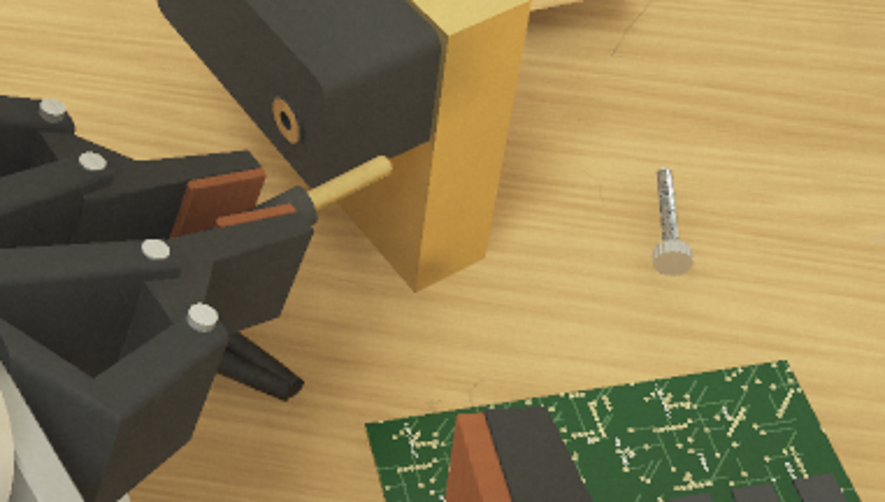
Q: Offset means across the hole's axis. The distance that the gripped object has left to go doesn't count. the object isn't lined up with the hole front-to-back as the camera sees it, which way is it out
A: forward, toward the camera
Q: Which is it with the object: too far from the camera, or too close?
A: Too close to the camera, 41 mm.
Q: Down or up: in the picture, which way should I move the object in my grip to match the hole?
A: up
